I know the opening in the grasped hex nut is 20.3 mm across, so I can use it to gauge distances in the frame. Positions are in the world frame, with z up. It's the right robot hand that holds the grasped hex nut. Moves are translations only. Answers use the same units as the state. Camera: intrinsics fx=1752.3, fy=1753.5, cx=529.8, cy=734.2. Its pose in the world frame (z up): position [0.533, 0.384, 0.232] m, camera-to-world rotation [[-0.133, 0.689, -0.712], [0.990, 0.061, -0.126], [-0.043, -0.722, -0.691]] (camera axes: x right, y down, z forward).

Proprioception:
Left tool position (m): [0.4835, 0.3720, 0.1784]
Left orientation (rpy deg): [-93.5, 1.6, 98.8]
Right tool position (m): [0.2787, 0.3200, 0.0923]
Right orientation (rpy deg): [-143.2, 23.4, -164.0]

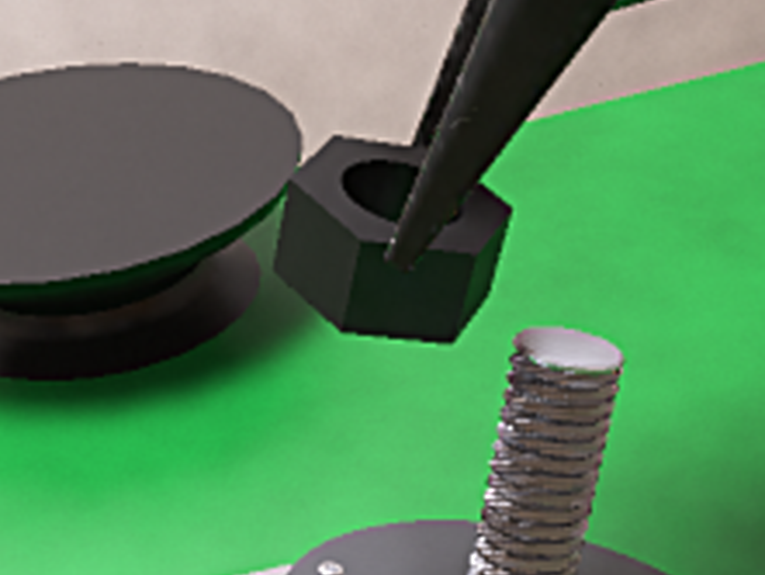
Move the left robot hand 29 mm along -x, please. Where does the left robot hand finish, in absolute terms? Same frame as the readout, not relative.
[0.4545, 0.3720, 0.1784]
